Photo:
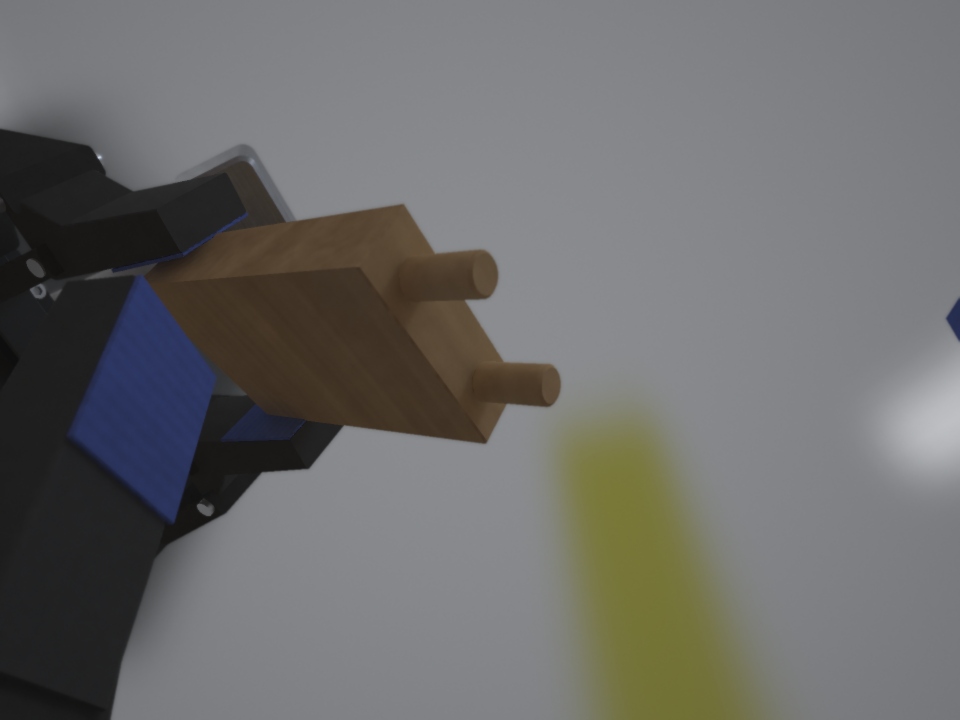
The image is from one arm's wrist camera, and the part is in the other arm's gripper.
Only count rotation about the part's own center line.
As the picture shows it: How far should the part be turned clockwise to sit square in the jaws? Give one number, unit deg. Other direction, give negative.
14
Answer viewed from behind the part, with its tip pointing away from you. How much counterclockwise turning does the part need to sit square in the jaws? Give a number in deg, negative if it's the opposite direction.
14
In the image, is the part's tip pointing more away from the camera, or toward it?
Toward
